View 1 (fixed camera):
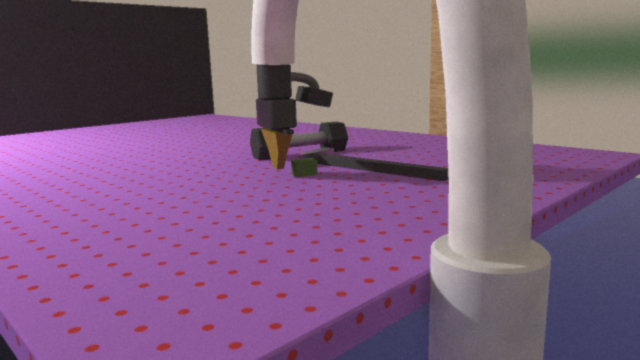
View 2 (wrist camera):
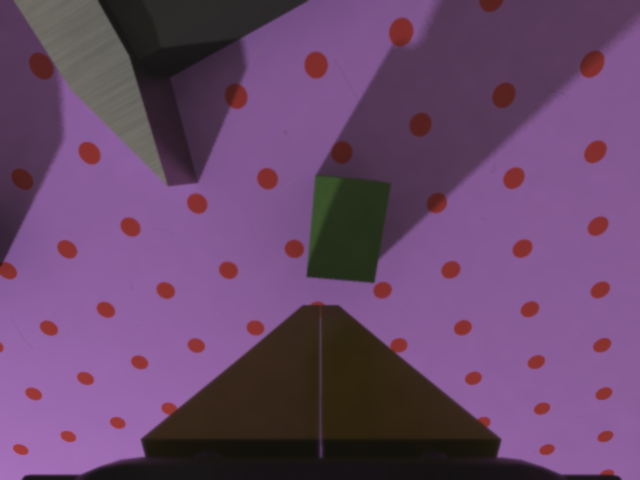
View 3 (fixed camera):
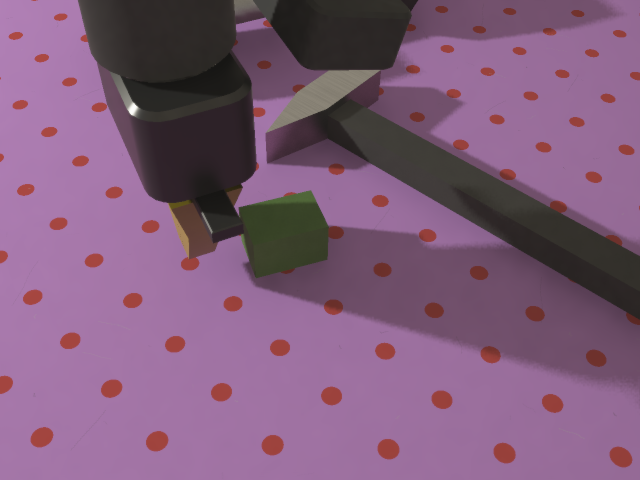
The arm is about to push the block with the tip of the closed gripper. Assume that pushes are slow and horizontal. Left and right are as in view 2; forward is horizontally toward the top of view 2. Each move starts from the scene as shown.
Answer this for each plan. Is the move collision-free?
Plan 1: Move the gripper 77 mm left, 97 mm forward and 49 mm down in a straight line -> No
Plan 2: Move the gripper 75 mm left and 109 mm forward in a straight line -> No
